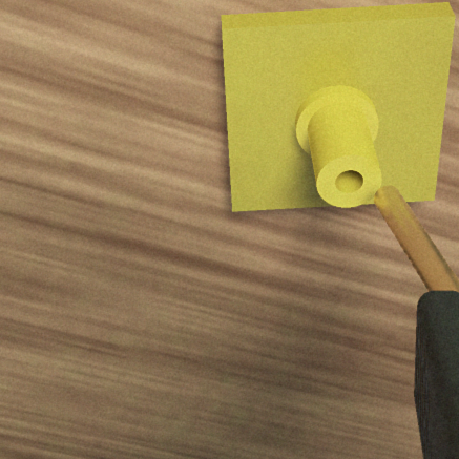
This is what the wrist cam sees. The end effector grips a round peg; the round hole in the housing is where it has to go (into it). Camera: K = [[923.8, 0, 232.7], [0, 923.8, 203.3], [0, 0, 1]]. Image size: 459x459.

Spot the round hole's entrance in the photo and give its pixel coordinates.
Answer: (349, 181)
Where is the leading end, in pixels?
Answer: (386, 197)
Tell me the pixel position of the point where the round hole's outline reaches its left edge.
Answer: (335, 185)
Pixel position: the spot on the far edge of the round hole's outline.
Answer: (352, 192)
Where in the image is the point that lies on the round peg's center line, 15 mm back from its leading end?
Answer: (417, 245)
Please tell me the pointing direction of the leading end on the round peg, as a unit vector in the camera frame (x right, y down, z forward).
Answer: [-0.17, -0.49, 0.85]
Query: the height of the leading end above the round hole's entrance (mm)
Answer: 5
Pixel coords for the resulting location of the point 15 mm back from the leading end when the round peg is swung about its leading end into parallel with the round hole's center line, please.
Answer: (403, 257)
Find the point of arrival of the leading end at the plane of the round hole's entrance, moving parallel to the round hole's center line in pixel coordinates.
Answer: (381, 179)
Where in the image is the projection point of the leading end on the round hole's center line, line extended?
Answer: (353, 199)
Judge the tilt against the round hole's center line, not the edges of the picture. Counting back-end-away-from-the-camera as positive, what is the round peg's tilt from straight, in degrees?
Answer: -6 degrees
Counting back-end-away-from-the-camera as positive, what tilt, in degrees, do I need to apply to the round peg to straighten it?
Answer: 6 degrees
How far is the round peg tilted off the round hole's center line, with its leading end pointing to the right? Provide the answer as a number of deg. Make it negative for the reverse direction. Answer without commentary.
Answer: -10
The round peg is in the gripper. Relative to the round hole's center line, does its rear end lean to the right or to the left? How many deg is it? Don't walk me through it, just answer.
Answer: 10° right
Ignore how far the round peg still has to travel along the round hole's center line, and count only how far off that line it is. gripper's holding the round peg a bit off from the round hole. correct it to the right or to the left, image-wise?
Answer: to the left
